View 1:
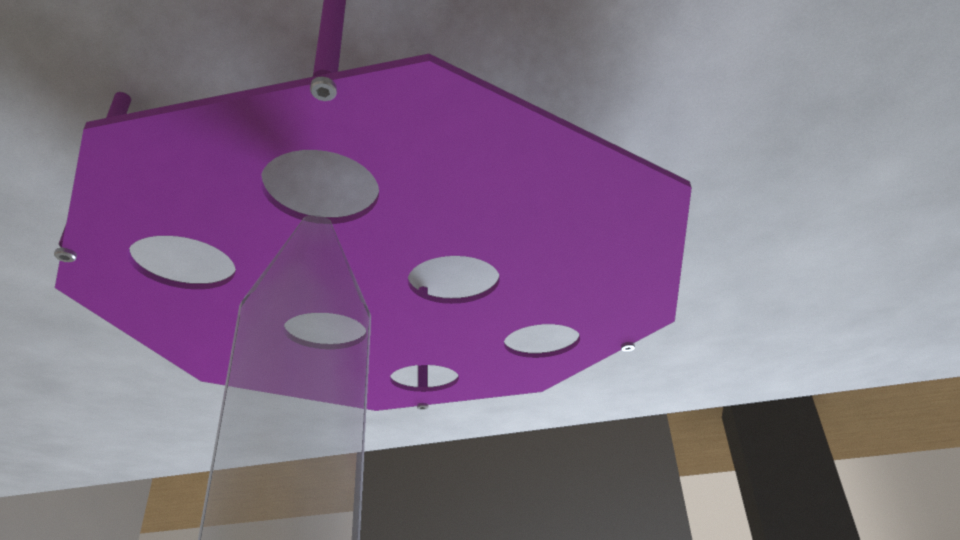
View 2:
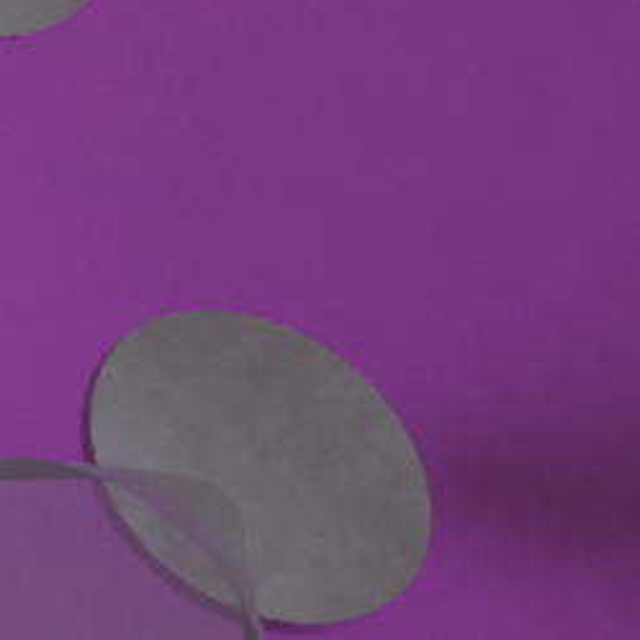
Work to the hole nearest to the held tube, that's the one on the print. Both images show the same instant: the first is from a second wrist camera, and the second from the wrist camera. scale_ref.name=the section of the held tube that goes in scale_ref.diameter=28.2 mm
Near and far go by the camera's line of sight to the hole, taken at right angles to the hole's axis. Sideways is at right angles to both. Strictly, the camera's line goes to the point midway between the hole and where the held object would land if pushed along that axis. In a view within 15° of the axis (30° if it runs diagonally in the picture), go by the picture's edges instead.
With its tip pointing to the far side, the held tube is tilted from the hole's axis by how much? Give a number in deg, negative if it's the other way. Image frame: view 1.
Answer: 0
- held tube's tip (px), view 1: (316, 223)
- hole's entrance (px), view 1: (320, 189)
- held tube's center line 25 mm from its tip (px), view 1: (306, 315)
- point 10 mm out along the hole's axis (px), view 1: (317, 222)
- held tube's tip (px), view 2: (198, 515)
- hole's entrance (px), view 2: (243, 471)
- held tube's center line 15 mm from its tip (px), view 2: (126, 589)
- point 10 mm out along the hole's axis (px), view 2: (201, 514)
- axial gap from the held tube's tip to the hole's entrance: 10.4 mm
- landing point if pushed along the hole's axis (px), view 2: (241, 470)
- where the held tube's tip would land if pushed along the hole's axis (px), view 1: (320, 190)

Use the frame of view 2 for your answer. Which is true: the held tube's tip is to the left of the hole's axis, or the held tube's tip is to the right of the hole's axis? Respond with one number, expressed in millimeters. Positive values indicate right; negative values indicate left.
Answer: -0.1
